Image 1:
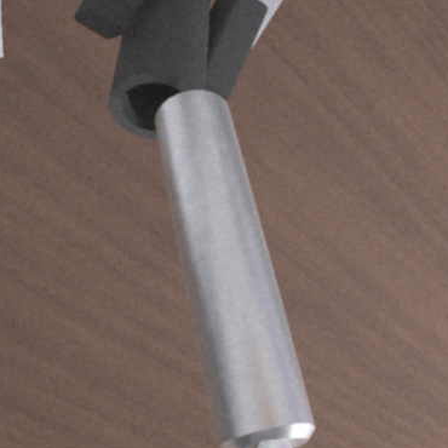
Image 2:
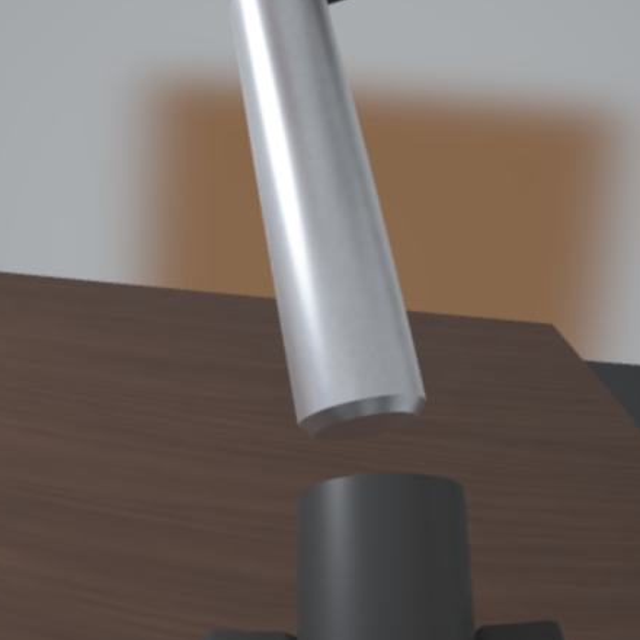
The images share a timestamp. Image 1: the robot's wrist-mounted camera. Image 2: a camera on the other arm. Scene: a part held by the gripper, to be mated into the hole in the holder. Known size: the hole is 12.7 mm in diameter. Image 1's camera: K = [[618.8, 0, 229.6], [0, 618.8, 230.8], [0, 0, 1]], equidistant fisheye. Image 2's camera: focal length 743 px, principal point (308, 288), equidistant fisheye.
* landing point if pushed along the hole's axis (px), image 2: (366, 476)

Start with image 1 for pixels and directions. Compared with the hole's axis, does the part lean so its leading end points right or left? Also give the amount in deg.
left, 12 deg

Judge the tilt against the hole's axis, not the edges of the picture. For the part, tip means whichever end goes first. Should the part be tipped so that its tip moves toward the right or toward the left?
Its tip should move toward the right.
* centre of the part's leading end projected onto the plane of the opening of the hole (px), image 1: (192, 91)
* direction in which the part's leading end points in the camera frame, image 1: [-0.20, -0.83, 0.51]
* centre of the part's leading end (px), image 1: (191, 111)

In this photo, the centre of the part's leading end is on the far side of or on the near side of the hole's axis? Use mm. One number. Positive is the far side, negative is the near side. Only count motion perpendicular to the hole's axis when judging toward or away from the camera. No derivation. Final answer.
-5.1

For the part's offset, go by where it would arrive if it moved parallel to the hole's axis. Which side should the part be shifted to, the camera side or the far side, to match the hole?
The far side, 5.1 mm.
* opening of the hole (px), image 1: (156, 108)
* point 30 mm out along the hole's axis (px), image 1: (139, 254)
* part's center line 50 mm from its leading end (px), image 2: (283, 31)
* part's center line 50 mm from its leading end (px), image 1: (258, 403)
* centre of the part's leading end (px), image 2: (365, 427)
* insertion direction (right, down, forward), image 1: [0.01, -0.84, 0.54]
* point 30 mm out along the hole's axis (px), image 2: (370, 252)
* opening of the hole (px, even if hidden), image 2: (381, 497)

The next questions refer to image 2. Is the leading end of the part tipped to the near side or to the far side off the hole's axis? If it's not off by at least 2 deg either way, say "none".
far side

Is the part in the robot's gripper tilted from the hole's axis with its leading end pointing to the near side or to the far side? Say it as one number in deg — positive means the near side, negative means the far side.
-9

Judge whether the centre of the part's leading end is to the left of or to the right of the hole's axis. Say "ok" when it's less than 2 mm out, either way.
ok

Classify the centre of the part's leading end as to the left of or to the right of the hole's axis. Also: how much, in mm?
left, 1.4 mm
